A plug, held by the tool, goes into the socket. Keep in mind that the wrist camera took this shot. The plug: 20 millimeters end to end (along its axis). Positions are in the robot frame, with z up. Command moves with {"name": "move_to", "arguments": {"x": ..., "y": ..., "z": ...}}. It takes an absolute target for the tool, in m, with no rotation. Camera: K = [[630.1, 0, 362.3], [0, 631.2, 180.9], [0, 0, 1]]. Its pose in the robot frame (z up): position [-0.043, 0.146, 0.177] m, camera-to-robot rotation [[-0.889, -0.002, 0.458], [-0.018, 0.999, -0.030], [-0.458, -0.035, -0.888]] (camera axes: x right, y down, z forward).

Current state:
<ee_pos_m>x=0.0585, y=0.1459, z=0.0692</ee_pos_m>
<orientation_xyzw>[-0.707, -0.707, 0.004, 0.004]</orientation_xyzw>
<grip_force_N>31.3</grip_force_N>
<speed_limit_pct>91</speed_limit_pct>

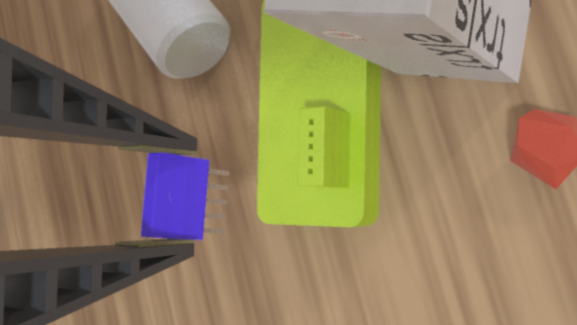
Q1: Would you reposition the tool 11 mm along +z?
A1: {"name": "move_to", "arguments": {"x": 0.0585, "y": 0.1459, "z": 0.0802}}
